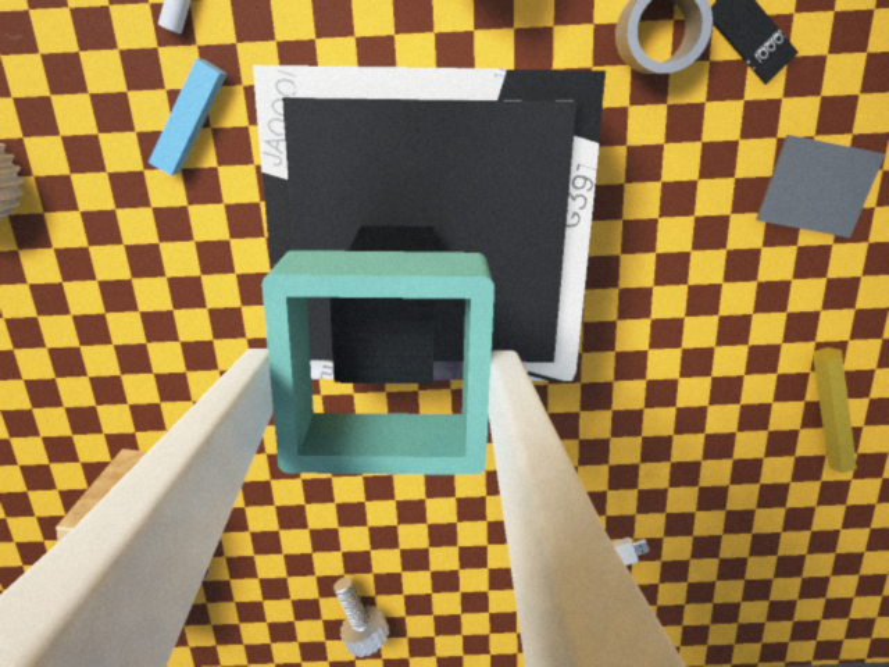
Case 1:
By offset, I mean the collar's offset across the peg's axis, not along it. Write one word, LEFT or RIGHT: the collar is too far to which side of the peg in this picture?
RIGHT
